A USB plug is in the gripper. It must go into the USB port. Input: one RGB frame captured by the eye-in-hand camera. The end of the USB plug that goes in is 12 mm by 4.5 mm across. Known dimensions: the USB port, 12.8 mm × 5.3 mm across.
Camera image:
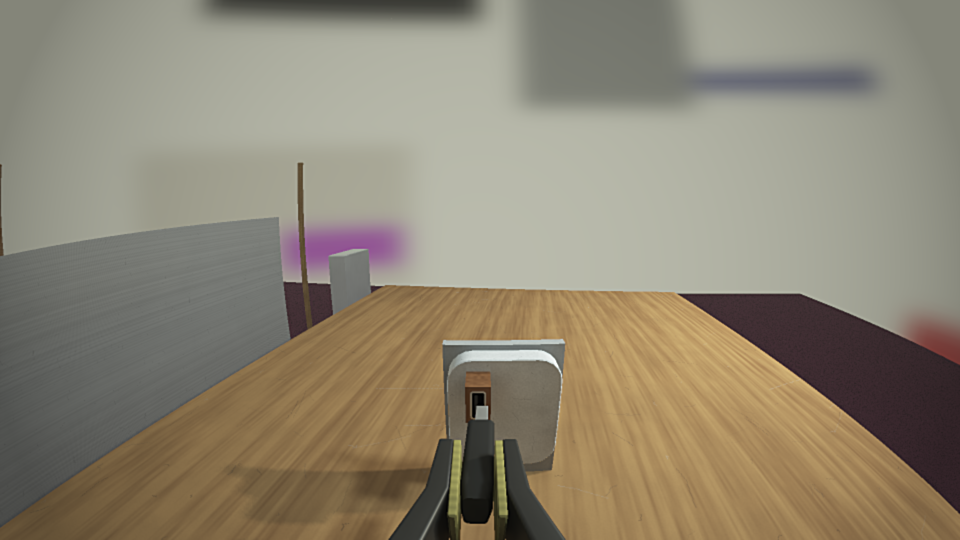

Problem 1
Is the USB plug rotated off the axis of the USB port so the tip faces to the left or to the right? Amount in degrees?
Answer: Right, 2°
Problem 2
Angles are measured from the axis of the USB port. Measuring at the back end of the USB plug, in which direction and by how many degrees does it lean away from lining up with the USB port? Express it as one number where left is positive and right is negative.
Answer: +2°
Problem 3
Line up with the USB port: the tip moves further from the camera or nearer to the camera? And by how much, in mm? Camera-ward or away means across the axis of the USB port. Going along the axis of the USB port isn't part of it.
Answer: Further, 2 mm
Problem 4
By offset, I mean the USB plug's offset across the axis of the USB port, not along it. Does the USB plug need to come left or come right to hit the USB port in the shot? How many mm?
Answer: Left, 2 mm
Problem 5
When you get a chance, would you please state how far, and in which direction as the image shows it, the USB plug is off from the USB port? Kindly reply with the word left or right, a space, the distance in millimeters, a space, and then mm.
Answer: right 2 mm
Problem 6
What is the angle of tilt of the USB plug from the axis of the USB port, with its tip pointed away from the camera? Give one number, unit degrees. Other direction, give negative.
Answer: 0
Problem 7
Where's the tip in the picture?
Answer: (482, 418)
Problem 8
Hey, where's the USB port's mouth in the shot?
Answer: (478, 405)
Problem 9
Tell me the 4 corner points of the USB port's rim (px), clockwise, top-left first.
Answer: (471, 392), (484, 392), (484, 417), (472, 417)
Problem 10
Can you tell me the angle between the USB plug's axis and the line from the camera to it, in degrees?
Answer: 34°
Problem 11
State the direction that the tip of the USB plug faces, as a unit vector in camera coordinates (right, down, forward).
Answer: [0.04, -0.18, 0.98]
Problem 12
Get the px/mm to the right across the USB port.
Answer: 2.3
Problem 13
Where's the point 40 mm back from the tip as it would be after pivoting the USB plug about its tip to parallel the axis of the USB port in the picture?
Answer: (482, 488)
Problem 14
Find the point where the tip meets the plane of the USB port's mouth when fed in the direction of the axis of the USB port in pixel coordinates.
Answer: (482, 401)
